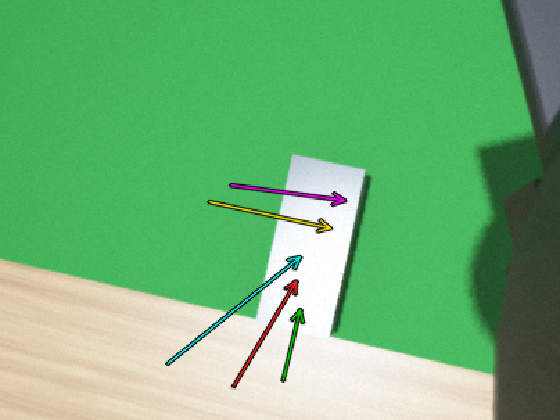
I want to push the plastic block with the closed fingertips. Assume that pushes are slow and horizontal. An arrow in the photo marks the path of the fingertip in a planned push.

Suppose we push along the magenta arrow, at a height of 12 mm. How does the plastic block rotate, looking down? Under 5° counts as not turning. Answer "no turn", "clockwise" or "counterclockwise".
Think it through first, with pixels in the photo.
The push goes from (231, 185) to (344, 200).
In the photo, it goes mostly right.
The center of mass is at (314, 247).
The push's line passes above the center of mass.
Pushing right, above the center of mass, turns it clockwise.
Answer: clockwise
